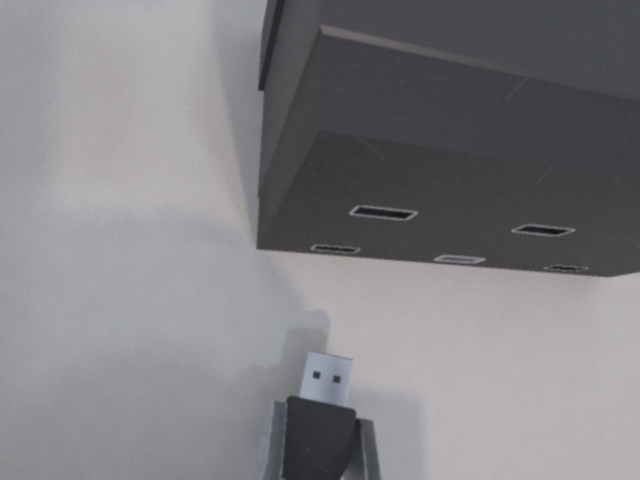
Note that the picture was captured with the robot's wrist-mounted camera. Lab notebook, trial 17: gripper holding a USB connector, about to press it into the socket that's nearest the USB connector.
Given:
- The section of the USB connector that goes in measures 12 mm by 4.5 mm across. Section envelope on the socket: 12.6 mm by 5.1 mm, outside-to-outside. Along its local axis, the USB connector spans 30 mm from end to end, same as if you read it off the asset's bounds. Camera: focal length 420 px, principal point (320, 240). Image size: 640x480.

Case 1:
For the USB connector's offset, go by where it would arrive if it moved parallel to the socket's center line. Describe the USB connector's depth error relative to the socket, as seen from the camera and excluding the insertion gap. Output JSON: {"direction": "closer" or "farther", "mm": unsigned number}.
{"direction": "closer", "mm": 2.4}

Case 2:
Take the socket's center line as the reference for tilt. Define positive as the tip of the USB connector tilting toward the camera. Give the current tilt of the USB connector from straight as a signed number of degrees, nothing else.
-4

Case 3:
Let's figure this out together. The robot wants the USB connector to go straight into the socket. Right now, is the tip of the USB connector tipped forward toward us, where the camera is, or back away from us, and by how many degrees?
Back away from us, 4 degrees.

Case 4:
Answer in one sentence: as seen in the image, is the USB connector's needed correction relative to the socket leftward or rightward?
Its needed correction is rightward.

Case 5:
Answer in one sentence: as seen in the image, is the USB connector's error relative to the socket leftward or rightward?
Its error is leftward.

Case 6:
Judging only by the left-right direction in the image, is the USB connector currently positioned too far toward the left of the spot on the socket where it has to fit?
Yes

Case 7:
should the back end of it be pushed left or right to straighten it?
right

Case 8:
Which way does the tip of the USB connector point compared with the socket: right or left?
Right

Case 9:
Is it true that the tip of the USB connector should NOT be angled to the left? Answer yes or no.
no
